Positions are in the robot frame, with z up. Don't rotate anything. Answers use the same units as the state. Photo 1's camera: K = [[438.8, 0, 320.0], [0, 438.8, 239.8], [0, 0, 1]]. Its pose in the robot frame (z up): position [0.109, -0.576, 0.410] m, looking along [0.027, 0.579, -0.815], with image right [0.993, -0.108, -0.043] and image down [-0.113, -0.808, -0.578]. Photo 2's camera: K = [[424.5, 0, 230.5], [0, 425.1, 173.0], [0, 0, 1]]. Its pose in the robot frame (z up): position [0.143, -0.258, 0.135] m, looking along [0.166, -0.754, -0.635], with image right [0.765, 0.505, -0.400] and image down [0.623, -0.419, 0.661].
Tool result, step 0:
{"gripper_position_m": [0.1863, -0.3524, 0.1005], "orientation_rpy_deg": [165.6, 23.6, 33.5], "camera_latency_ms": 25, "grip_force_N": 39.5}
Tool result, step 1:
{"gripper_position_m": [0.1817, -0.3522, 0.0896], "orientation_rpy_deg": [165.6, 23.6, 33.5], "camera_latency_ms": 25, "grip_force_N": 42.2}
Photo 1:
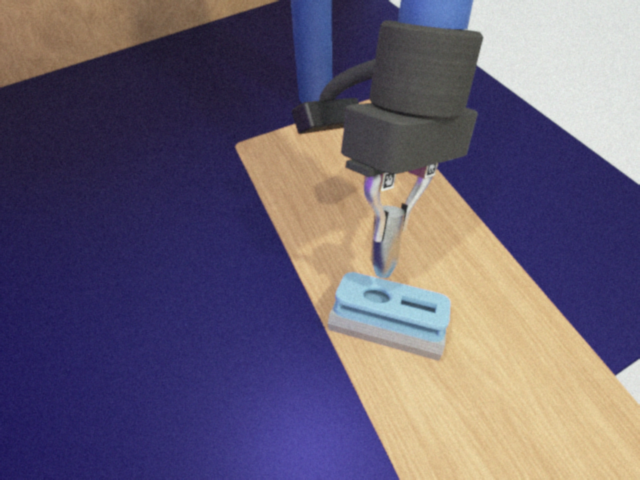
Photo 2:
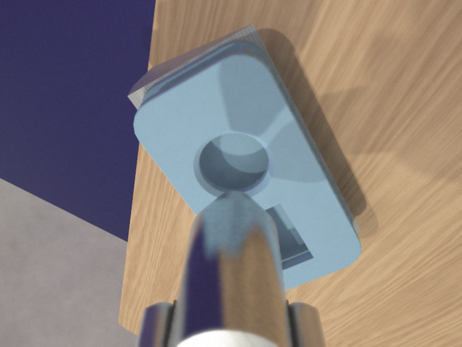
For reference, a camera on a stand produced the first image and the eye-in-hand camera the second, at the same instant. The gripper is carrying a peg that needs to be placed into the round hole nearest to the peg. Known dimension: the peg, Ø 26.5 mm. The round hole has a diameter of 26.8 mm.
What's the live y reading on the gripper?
-0.3522
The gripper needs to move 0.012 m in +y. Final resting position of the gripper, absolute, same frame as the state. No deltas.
[0.1817, -0.3402, 0.0896]
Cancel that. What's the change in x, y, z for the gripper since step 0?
[-0.0046, 0.0002, -0.0109]
